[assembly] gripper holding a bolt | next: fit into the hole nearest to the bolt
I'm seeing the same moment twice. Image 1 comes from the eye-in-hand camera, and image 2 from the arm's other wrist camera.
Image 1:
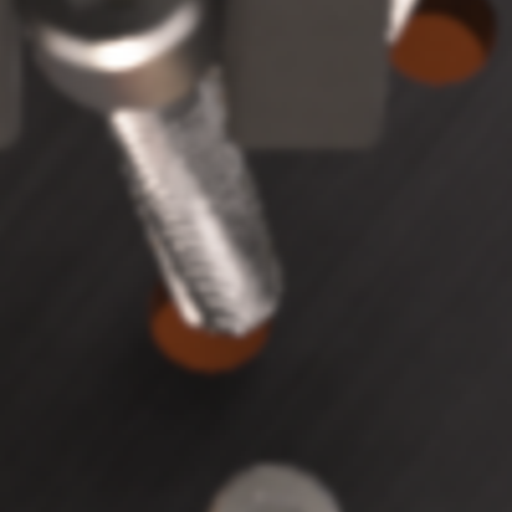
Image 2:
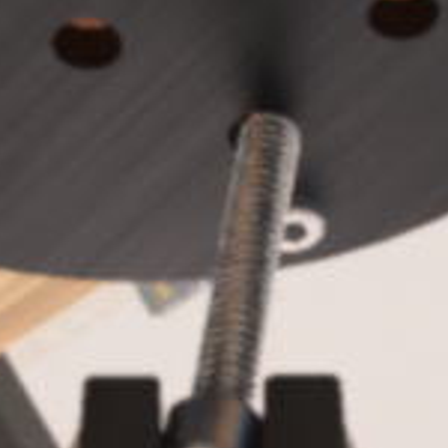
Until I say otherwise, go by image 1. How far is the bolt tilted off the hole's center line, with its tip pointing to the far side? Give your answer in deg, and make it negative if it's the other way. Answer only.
1.0
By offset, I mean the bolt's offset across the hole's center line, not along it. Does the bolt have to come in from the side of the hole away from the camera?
Yes
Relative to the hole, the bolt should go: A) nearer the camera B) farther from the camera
A
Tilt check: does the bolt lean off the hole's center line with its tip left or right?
Right
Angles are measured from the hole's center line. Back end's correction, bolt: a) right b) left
a
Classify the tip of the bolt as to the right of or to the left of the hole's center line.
Right
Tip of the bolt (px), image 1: (228, 286)
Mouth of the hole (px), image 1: (210, 311)
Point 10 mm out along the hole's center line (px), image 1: (217, 233)
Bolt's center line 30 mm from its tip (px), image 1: (129, 11)
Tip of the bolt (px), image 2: (271, 132)
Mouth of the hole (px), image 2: (261, 135)
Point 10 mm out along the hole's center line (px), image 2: (263, 226)
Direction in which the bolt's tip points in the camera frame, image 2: [0.15, -0.81, 0.57]
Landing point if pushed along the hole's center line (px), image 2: (271, 127)
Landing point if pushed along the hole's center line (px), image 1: (228, 290)
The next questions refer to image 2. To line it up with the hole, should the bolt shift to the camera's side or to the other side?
the other side
